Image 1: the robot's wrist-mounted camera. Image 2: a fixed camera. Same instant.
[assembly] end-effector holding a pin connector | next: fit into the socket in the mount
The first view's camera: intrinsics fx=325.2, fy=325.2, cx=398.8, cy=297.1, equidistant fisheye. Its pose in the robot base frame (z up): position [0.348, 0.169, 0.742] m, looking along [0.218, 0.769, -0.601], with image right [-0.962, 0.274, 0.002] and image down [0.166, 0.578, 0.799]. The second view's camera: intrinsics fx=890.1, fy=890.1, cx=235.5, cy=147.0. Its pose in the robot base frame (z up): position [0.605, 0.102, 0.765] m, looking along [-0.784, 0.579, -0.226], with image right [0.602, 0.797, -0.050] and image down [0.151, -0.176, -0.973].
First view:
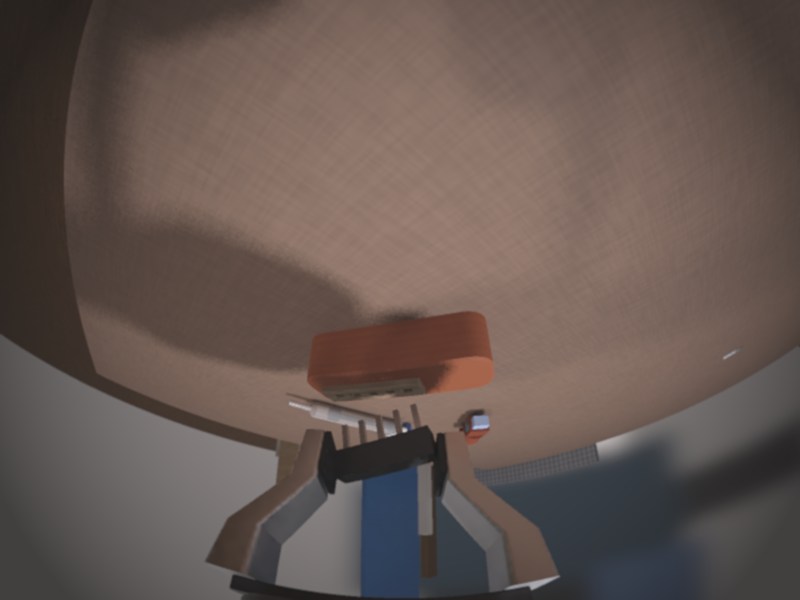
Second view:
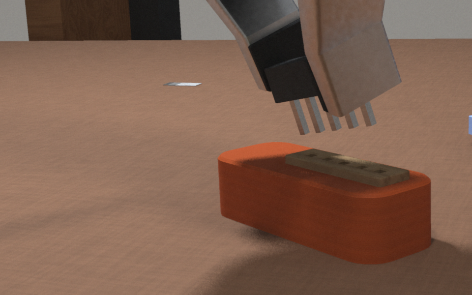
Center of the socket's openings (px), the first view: (372, 394)
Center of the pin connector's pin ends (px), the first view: (378, 416)
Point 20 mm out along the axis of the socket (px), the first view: (371, 437)
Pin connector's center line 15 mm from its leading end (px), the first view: (383, 447)
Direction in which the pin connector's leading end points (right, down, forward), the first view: [-0.16, -0.63, 0.76]
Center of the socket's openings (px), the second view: (344, 162)
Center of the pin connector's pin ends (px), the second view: (336, 129)
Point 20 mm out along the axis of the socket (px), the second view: (342, 102)
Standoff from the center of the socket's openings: 11 mm
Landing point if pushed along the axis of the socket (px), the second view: (337, 160)
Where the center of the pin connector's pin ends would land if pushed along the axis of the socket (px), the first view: (379, 393)

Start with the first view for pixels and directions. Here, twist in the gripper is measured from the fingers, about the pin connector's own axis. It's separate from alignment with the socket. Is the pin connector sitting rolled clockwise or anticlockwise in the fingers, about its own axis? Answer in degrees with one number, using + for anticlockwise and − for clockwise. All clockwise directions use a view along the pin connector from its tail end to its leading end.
19

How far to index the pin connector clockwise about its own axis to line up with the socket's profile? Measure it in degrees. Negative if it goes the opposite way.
2

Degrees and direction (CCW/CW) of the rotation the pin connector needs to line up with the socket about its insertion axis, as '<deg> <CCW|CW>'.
2 CW

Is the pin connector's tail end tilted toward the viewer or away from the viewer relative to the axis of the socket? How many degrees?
14 degrees toward

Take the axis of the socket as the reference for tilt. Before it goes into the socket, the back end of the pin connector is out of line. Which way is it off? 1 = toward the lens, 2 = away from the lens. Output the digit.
1

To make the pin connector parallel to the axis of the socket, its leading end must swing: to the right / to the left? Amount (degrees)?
8 degrees right

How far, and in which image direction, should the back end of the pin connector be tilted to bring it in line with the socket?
8° to the left

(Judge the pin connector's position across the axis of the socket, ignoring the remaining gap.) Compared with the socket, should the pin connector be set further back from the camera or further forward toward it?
Further back

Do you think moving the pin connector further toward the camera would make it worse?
Yes

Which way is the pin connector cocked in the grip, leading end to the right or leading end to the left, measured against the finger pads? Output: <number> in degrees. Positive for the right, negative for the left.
-10

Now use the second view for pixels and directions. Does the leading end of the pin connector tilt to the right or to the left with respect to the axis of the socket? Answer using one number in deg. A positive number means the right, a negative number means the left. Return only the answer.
16

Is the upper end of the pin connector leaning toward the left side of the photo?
Yes
